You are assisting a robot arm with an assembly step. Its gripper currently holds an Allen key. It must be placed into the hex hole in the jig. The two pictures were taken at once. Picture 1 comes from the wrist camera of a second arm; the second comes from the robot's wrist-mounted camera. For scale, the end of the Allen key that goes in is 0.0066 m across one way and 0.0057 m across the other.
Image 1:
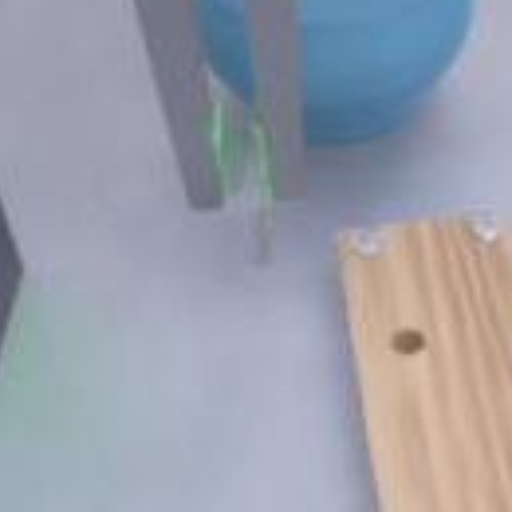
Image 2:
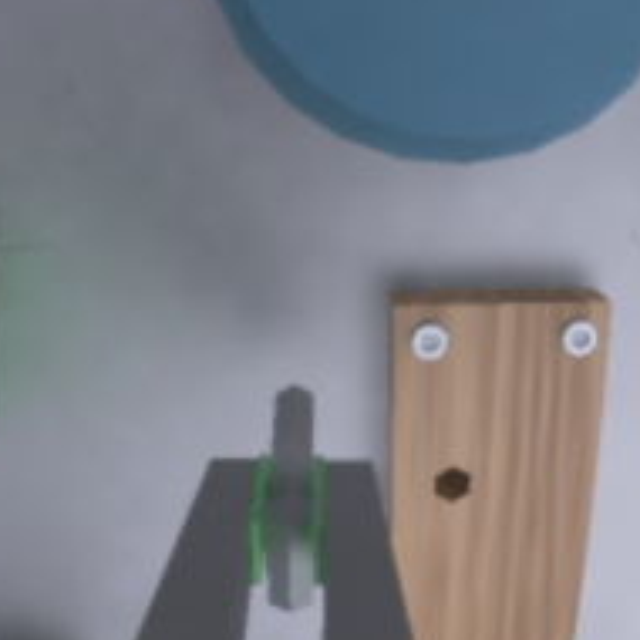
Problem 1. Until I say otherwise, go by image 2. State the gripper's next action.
Tilt the Allen key's tail end 9° towards the camera, pivoting on its tip. Shift the Allen key 0.023 m right and 0.022 m away from the camera. Then guide it straight in.
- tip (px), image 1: (258, 256)
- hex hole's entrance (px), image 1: (408, 341)
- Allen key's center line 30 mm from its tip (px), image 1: (241, 156)
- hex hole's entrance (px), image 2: (452, 484)
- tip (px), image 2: (295, 401)
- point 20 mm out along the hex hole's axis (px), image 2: (470, 545)
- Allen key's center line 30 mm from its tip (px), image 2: (289, 527)
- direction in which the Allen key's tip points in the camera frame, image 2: [-0.01, -0.39, 0.92]
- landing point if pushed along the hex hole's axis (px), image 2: (296, 381)
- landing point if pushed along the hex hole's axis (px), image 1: (264, 286)
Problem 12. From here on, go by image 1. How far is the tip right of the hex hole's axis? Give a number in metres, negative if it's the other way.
-0.026
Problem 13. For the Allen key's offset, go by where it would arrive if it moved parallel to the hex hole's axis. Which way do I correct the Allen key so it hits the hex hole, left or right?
right
